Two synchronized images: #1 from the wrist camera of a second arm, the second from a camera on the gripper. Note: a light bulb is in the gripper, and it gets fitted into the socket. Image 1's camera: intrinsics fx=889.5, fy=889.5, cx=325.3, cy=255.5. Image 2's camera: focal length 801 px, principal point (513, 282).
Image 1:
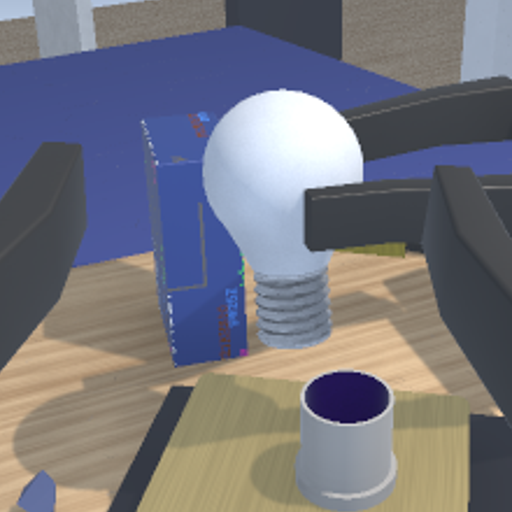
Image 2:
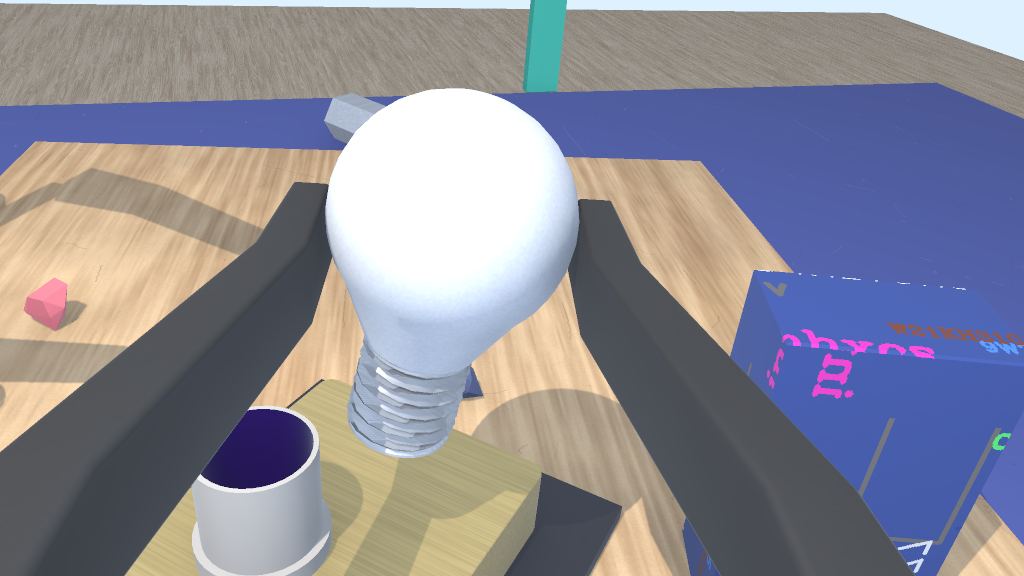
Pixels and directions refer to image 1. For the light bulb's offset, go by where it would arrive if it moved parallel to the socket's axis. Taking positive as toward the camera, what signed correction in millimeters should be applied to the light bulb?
+29.0 mm

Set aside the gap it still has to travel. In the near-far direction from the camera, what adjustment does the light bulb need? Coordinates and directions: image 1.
Move it nearer the camera.

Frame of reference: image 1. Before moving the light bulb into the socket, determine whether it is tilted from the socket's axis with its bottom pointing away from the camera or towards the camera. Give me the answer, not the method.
towards

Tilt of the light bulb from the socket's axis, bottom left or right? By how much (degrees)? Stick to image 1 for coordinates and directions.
right, 3°

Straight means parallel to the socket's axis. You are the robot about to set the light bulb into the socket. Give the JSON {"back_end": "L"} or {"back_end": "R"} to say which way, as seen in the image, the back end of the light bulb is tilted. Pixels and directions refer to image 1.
{"back_end": "L"}
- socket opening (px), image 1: (347, 396)
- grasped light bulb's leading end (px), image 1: (295, 335)
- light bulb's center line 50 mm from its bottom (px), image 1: (285, 193)
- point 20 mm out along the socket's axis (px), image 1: (348, 343)
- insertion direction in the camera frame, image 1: [0.00, 0.88, 0.47]
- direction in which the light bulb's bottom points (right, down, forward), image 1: [0.06, 0.95, 0.30]
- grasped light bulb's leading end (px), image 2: (398, 422)
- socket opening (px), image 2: (254, 446)
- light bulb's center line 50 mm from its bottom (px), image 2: (445, 246)
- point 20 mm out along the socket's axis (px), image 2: (247, 378)
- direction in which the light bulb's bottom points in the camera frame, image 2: [-0.27, 0.83, 0.49]
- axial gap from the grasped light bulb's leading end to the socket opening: 3.9 mm
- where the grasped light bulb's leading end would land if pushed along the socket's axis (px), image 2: (398, 434)
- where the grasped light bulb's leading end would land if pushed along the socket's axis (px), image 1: (295, 345)
